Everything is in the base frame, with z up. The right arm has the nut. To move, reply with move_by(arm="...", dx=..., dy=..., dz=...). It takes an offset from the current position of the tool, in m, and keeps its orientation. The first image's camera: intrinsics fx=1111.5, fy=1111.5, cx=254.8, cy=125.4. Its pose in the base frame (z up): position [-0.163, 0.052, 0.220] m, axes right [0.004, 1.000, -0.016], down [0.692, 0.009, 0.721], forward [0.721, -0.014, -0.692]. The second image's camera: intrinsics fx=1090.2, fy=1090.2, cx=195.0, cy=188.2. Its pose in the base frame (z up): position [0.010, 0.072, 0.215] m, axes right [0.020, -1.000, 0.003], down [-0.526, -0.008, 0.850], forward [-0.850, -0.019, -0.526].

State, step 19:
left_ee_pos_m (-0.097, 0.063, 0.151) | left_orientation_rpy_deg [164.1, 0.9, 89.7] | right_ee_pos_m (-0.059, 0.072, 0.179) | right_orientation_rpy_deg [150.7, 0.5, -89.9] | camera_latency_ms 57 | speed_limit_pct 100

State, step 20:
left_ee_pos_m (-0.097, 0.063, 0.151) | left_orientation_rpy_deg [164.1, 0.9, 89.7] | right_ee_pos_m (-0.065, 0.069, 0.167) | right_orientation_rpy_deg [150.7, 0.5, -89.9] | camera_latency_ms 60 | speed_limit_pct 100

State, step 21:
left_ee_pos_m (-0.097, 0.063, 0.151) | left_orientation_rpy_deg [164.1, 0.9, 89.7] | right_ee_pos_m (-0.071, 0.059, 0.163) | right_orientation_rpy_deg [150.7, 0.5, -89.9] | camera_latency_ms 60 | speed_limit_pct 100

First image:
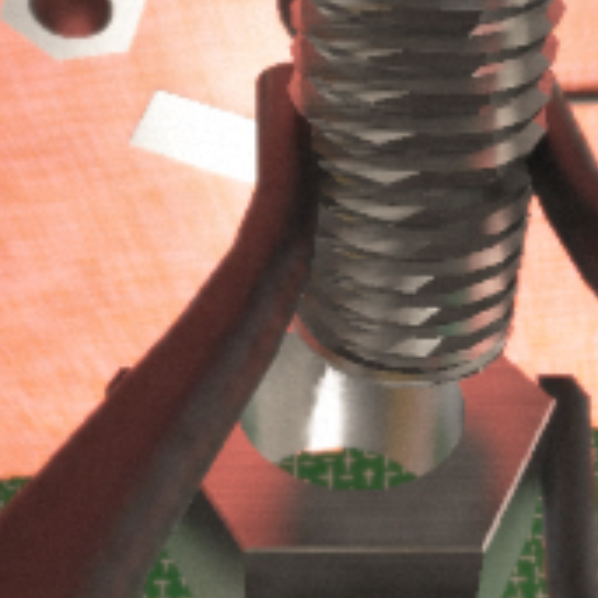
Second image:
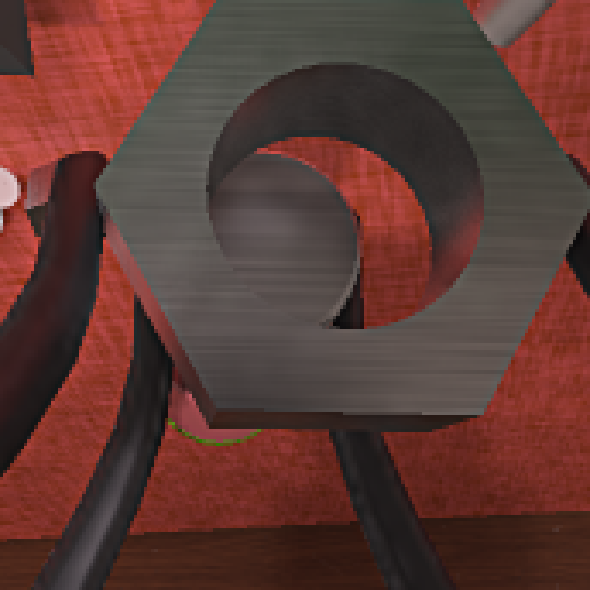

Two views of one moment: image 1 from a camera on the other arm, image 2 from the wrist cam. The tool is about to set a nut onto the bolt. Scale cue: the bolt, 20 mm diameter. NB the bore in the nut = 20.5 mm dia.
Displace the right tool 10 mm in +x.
move_by(arm="right", dx=0.010, dy=0.000, dz=0.000)

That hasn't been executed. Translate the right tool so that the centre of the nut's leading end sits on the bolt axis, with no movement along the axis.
move_by(arm="right", dx=0.001, dy=0.004, dz=-0.002)

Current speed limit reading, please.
100%
